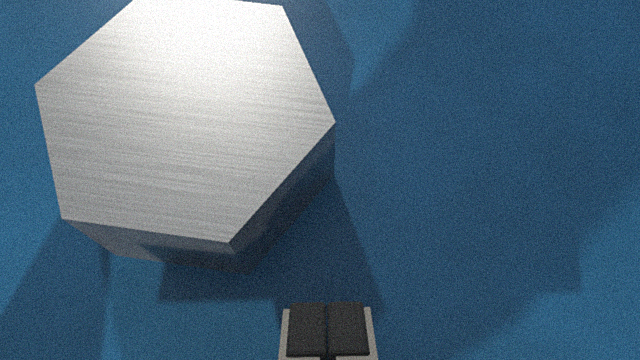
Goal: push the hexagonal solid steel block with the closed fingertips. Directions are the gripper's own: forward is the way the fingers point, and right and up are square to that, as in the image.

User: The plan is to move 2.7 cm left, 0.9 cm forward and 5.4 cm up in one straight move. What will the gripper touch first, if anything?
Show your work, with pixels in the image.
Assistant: Path of the gripper's tip: (326, 319) to (213, 124)
Height above the table: 1.5 cm to 4.8 cm
After 2.4 cm, a finger hits the hexagonal solid steel block at (240, 236).
Answer: The hexagonal solid steel block

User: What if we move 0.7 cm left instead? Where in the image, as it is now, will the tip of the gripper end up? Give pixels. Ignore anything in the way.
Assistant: (302, 319)
